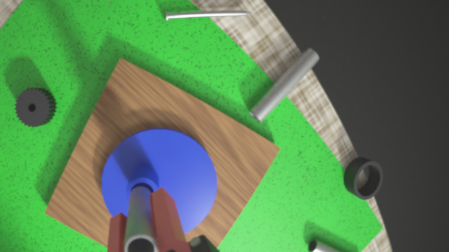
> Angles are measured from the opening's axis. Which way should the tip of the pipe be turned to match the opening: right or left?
Right
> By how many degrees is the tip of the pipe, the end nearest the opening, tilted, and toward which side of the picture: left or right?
3° to the left
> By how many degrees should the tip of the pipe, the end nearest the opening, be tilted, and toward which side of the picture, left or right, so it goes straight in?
3° to the right
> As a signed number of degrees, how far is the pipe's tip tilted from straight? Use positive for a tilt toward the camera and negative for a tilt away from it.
-3°
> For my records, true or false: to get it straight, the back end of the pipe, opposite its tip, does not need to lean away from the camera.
False
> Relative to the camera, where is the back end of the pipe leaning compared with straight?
Toward the camera
